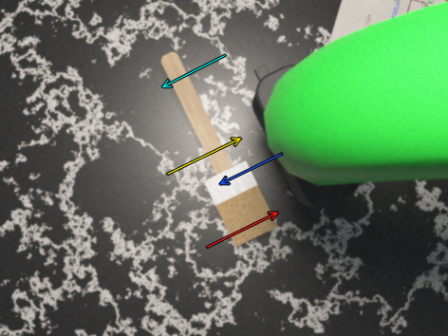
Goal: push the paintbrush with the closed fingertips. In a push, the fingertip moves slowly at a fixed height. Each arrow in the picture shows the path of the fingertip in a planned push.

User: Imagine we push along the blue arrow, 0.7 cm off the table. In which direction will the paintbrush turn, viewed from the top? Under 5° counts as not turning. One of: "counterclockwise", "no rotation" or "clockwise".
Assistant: clockwise
